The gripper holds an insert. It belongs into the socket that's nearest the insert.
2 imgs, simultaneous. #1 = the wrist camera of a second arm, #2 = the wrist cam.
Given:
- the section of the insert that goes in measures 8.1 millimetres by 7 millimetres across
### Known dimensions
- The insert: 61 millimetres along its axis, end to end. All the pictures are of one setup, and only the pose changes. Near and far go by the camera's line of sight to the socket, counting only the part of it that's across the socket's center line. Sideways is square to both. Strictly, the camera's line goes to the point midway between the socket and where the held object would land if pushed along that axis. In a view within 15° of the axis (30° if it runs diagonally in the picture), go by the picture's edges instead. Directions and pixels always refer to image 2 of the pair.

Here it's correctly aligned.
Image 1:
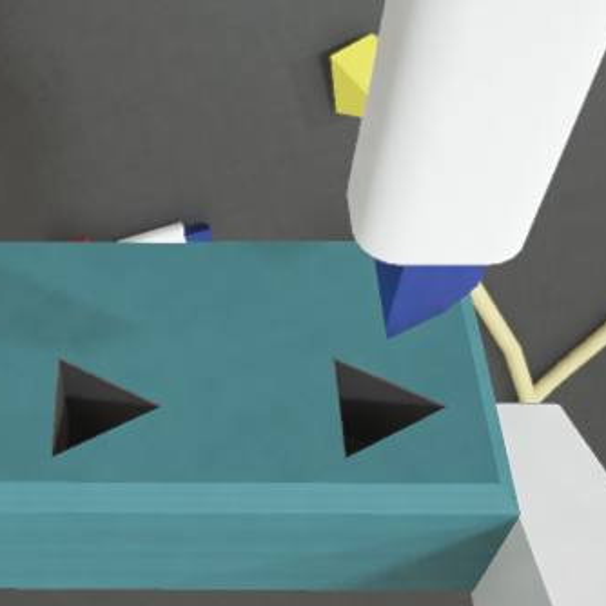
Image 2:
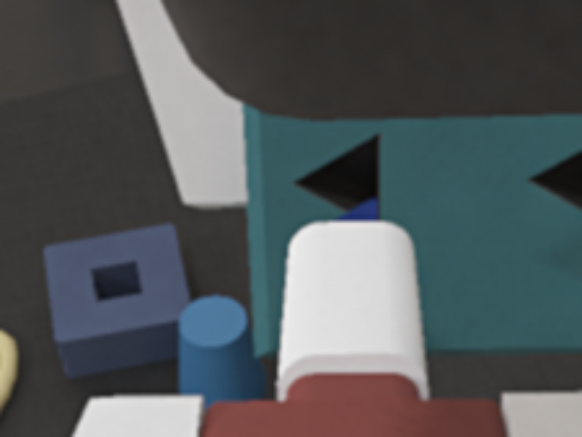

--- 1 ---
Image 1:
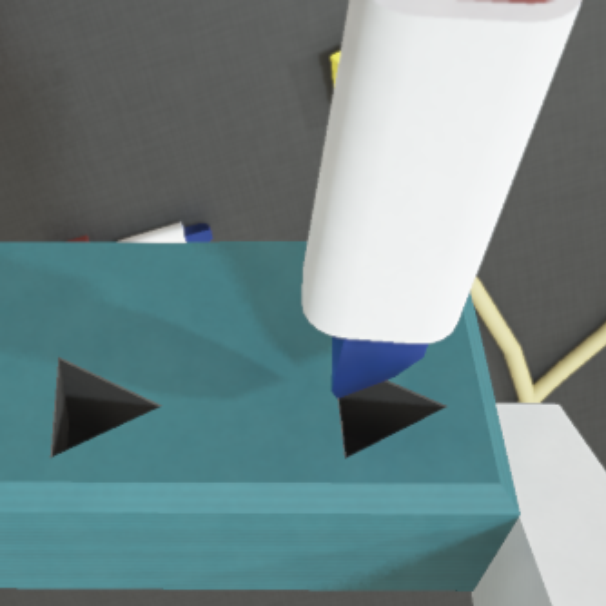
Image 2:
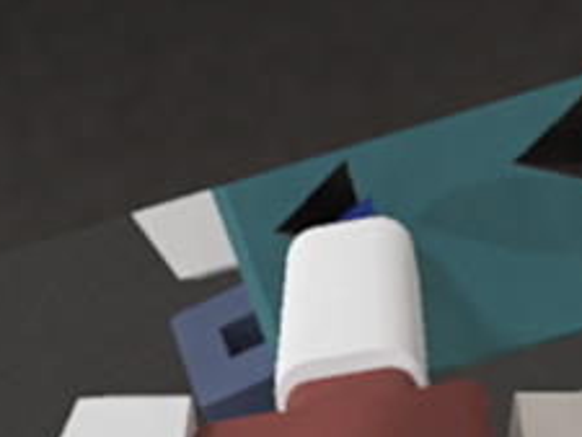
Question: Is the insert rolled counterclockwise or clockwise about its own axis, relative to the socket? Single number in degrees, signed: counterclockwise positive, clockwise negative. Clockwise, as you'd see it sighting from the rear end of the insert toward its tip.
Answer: -6
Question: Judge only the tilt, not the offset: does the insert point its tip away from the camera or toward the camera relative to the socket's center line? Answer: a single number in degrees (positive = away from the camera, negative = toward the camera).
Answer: 0
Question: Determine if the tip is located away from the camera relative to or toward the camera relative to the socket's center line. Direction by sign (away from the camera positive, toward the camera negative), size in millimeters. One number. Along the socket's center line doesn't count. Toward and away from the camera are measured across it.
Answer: -0.5
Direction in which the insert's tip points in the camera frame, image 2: [0.02, -0.53, 0.85]

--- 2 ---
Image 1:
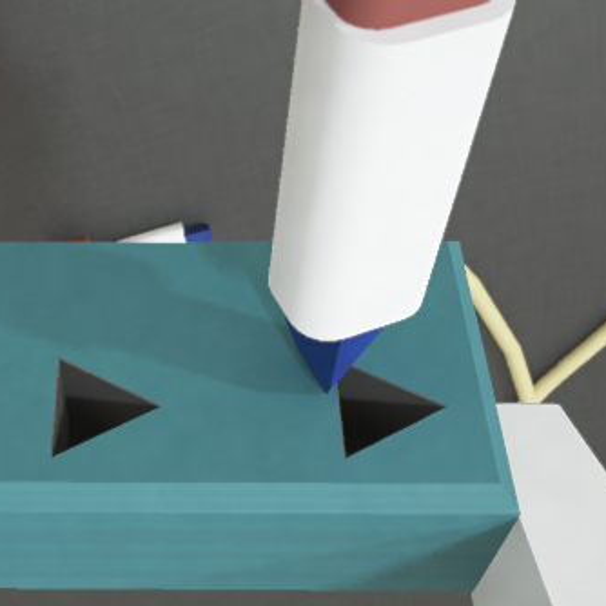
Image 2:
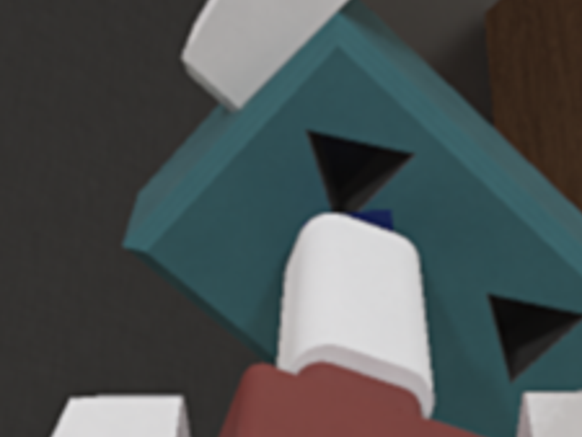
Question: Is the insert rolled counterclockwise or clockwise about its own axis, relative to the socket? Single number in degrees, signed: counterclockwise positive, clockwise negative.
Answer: 22
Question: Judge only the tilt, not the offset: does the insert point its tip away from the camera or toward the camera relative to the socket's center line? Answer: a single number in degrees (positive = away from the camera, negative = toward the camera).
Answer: -1
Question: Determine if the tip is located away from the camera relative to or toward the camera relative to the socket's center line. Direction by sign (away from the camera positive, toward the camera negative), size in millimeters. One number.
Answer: 5.3
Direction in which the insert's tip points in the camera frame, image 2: [0.02, -0.53, 0.85]

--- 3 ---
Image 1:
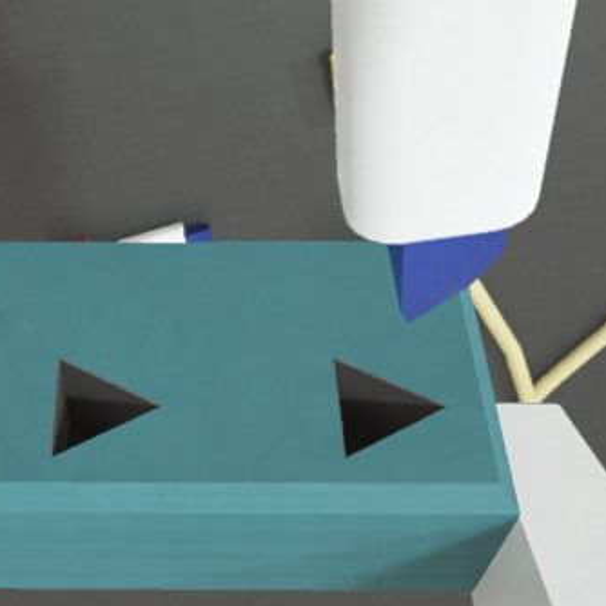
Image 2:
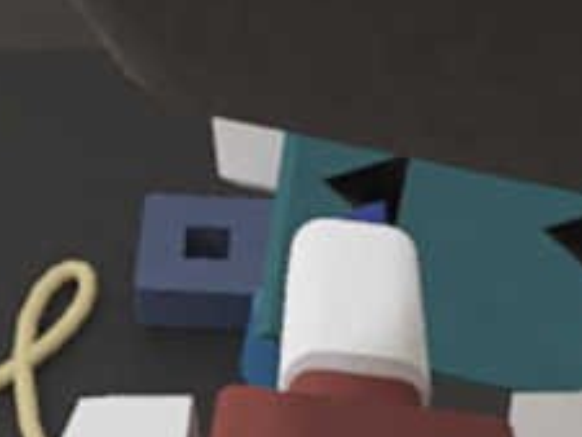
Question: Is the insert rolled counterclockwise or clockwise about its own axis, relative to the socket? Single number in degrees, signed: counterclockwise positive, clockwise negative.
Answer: 1
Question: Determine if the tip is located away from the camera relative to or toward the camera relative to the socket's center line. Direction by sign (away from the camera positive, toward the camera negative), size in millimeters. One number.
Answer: -2.7
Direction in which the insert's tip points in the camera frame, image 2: [0.02, -0.53, 0.85]

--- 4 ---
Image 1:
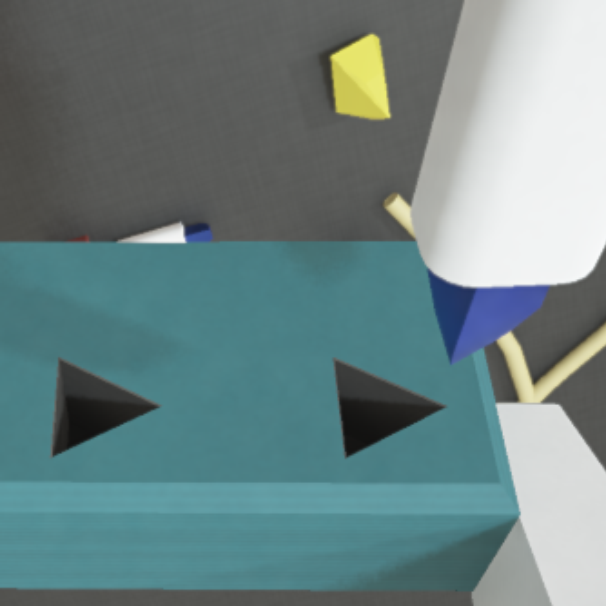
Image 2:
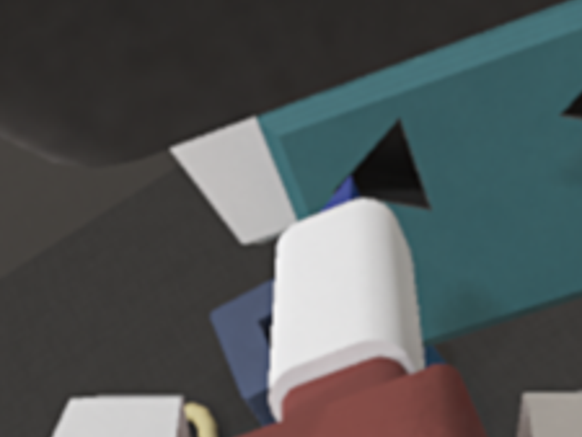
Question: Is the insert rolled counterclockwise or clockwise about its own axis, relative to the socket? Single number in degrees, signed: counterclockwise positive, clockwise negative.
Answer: 3
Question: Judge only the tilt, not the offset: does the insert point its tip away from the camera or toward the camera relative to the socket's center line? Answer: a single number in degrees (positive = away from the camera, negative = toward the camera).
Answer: -2
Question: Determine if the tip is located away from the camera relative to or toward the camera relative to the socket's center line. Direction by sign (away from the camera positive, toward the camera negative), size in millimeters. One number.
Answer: -1.1
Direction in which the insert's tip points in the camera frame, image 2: [0.00, -0.56, 0.83]
